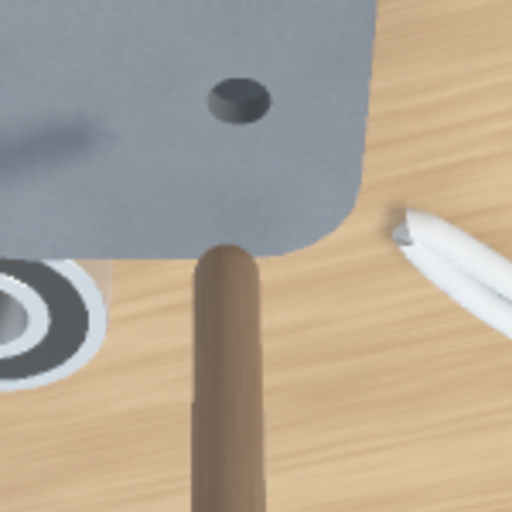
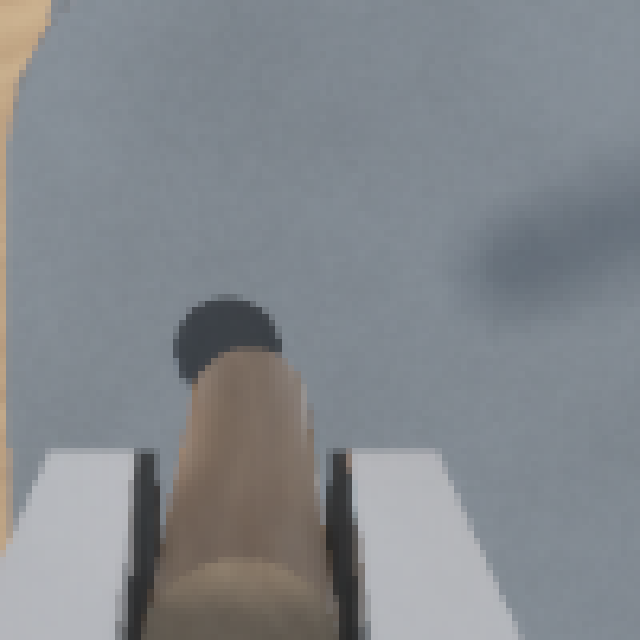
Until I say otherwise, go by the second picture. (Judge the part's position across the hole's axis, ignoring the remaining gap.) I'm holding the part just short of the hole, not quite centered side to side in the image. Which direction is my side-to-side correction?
Leftward.
